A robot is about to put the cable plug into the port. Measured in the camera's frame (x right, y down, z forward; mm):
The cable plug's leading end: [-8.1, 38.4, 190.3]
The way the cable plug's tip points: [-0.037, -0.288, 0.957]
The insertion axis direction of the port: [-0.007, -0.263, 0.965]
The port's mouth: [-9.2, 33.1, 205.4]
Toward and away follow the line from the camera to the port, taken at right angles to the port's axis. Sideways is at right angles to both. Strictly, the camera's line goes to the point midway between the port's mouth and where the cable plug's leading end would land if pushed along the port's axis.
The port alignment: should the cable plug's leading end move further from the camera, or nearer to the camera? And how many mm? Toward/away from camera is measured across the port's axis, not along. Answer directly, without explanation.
1.1 mm nearer

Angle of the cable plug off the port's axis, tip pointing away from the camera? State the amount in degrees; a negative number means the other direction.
-1

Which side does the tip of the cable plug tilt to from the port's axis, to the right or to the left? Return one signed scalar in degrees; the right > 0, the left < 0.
-2

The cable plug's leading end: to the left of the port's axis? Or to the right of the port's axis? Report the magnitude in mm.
1.0 mm right
